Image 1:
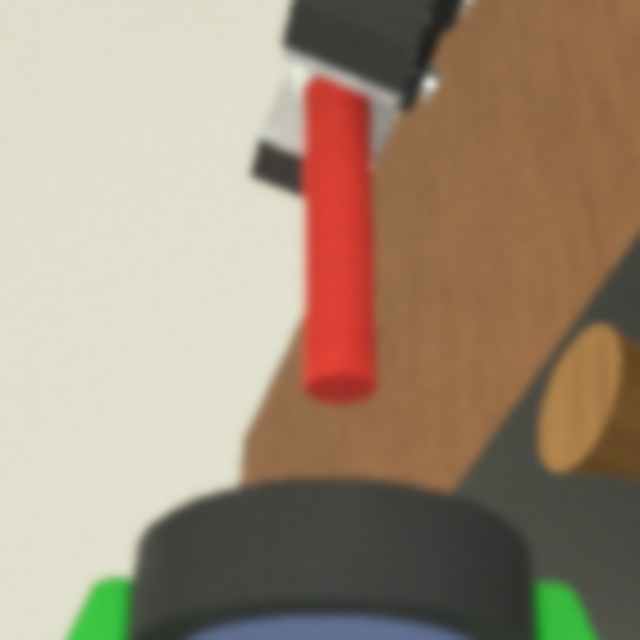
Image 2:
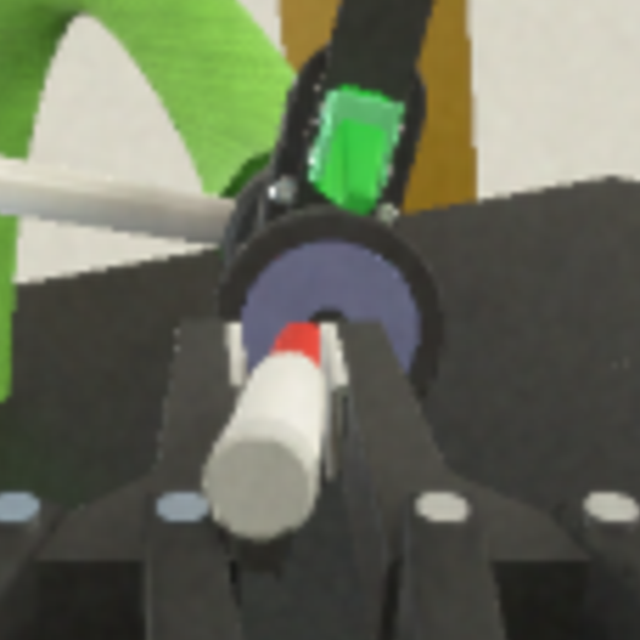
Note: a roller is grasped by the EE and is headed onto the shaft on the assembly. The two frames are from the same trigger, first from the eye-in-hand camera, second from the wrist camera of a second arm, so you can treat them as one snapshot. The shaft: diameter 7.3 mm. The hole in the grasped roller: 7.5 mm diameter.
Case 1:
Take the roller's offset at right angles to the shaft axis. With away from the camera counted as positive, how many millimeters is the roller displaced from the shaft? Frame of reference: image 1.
3.7 mm

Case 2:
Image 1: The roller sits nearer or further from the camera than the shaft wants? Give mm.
Further, 3.7 mm.

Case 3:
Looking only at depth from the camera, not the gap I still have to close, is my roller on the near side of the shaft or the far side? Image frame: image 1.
It's on the far side.

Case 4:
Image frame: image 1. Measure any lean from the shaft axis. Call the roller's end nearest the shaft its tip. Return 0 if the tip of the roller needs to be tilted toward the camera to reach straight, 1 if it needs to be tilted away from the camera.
0

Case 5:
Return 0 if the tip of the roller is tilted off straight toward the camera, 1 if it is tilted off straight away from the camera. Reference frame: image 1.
1

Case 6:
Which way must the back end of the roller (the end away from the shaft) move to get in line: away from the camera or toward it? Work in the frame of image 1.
Away from the camera

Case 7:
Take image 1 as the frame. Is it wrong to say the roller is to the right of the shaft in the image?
Yes

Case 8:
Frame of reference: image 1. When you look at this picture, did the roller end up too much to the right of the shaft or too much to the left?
left
